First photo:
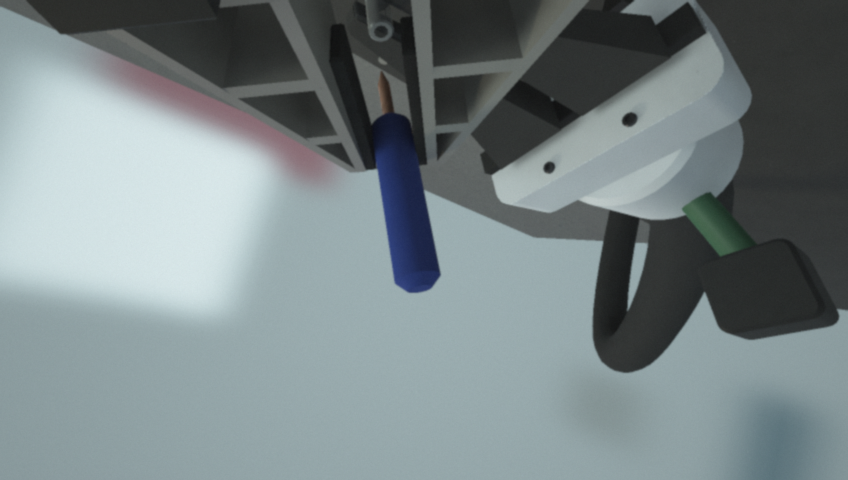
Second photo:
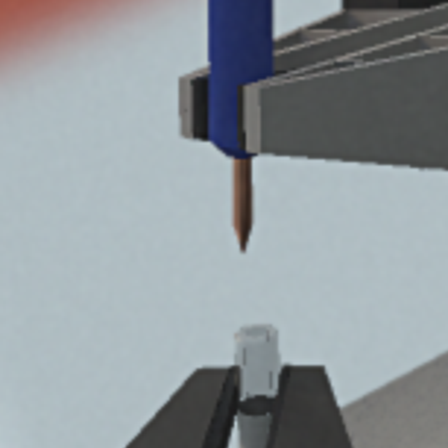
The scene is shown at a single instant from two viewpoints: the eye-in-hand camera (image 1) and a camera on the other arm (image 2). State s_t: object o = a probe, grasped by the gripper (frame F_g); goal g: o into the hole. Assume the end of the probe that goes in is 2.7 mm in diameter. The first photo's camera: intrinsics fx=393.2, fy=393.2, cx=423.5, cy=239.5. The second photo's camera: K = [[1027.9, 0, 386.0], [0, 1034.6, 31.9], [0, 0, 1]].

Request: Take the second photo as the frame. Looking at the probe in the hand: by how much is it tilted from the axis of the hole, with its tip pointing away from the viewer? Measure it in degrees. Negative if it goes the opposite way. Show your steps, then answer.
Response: If it were straight, the probe would be seen about 71° from end-on
It's seen about 69° from end-on
Its rear end leans 71 - 69 = 2° toward the viewer, so its tip points away from the viewer
Final answer: 2
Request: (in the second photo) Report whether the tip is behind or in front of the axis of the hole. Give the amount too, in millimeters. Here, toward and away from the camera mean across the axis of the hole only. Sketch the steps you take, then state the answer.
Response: The second photo: tip at (243, 252), hole at (256, 331)
The first photo: tip at (381, 71), hole at (381, 31)
Let g be the gap along the axis, d the offset away from the second photo's camera, and s the offset to the right in the second photo
s ≈ -1.5 mm
In the second photo it looks 10.7 mm out along the axis: 0.92 g + 0.4 d = 10.7
In the first photo it looks -1.1 mm across the axis (right is positive): -0.87 d + 0.49 s = -1.1
Solving: g = 11.4 mm, d = 0.4 mm
Final answer: Behind, 0.4 mm
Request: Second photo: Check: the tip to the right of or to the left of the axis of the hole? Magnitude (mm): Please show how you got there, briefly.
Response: Tip at (243, 252), hole at (256, 331)
Gap along the axis ≈ 11.4 mm
Pushed straight in, it lands at (245, 331)
Its miss has a component of 10.7 px to the left
Scale that way ≈ 7.14 px/mm
Offset = 10.7 / 7.14 = 1.5 mm
Final answer: Left, 1.5 mm
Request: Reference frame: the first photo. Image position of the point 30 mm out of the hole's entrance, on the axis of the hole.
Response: (393, 132)
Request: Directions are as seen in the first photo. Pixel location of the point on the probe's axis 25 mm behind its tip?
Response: (396, 160)
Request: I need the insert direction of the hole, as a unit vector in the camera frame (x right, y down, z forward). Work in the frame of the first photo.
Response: [-0.13, -0.92, 0.37]
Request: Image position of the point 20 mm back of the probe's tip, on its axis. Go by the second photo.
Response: (242, 113)
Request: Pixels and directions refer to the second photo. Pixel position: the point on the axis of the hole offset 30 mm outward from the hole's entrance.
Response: (250, 122)
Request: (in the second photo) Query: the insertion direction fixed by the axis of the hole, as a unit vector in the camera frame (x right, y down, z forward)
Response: [0.01, 0.99, 0.13]
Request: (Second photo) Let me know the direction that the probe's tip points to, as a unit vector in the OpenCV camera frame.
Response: [-0.01, 0.99, 0.17]
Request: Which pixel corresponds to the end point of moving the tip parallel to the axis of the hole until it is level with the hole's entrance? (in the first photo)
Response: (377, 36)
